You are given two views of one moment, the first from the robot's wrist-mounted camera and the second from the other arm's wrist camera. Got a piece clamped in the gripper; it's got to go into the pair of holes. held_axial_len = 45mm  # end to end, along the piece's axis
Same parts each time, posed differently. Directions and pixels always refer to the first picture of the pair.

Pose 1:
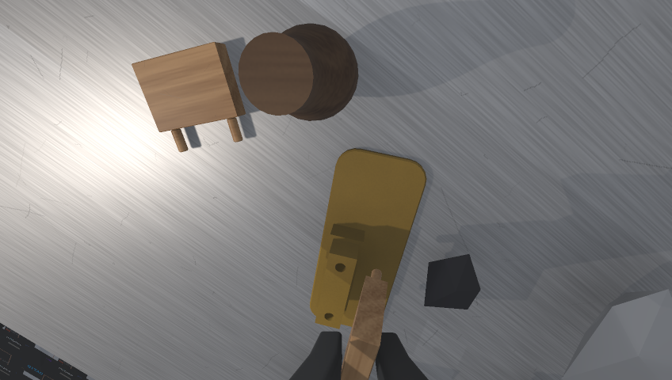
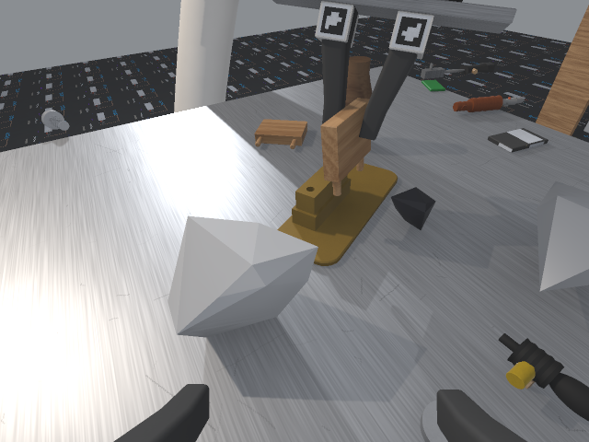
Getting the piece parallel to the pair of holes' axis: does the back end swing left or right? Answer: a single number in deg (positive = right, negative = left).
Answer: 5.7
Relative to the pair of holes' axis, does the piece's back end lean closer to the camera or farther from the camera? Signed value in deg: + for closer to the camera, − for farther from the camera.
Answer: 0.9
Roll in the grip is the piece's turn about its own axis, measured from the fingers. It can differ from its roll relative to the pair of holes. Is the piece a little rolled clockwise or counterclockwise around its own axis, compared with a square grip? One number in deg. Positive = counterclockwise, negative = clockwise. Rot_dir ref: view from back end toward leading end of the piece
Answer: -12.2

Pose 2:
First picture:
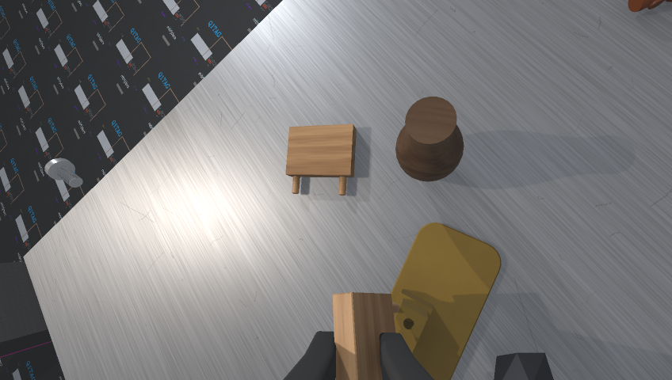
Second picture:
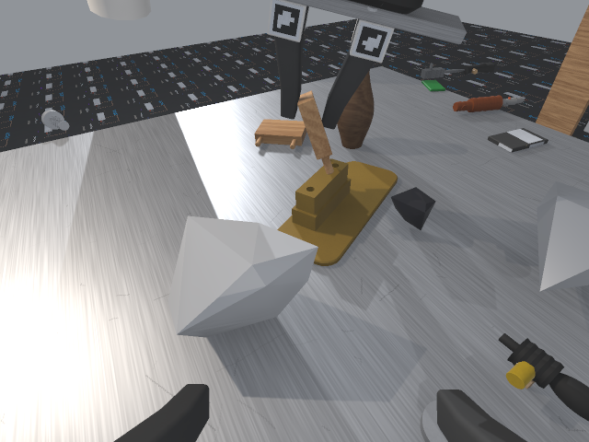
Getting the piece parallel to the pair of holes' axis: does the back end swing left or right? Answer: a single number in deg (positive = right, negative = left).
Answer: 22.6
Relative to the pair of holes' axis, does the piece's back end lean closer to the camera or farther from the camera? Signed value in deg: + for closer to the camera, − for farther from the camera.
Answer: 6.3
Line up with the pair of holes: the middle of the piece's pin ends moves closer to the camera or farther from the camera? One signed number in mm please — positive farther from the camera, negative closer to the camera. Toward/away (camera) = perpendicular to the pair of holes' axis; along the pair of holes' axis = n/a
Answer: 7.0
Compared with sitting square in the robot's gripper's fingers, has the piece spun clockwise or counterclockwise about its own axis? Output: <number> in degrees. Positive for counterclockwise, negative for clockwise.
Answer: 4.5
